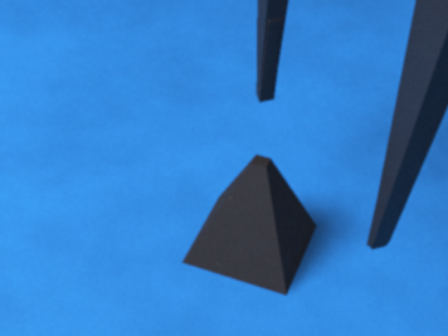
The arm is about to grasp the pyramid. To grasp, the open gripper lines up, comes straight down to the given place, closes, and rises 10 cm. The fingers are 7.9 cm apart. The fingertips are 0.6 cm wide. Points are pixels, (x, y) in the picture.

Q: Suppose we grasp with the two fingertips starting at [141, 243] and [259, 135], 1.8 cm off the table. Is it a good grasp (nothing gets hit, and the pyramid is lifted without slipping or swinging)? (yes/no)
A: no
